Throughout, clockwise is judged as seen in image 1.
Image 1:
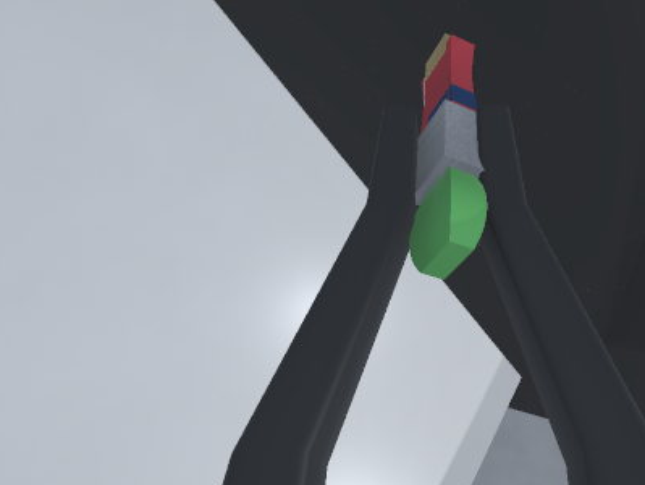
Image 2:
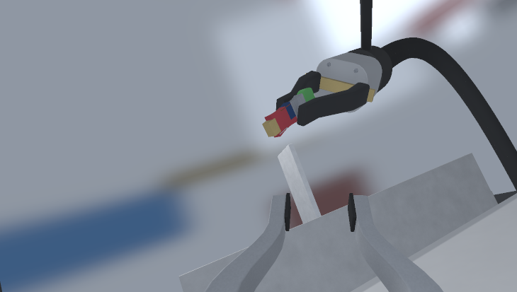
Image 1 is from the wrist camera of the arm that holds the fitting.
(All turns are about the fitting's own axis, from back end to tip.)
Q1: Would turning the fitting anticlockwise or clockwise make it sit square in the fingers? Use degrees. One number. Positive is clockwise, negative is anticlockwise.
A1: -28
